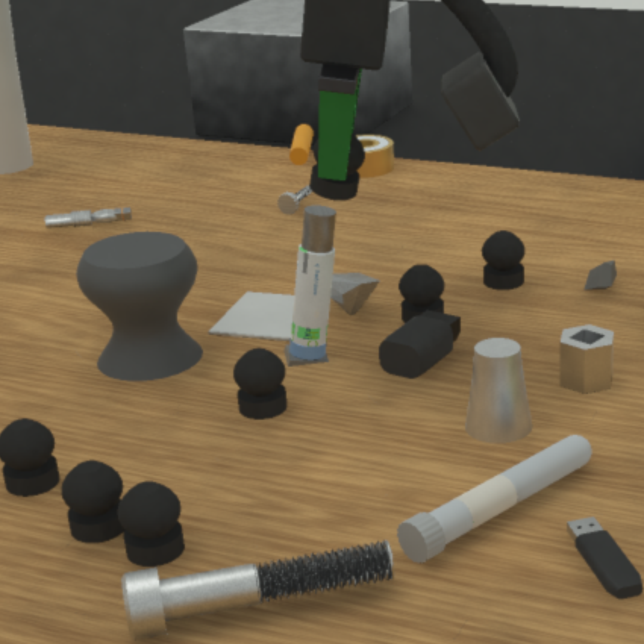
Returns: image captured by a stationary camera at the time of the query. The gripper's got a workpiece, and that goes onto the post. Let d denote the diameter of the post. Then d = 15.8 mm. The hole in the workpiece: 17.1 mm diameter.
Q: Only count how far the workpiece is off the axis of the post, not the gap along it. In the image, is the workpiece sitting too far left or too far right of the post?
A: Right
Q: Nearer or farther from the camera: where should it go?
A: farther
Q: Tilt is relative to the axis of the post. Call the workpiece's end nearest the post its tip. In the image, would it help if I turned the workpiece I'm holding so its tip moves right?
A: Yes
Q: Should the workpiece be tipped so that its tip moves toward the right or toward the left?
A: Its tip should move toward the right.
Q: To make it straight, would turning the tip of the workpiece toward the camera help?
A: Yes
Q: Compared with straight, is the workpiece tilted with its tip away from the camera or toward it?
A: It's tilted with its tip away from the camera.
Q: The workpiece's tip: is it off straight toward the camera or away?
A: Away, by 9°.
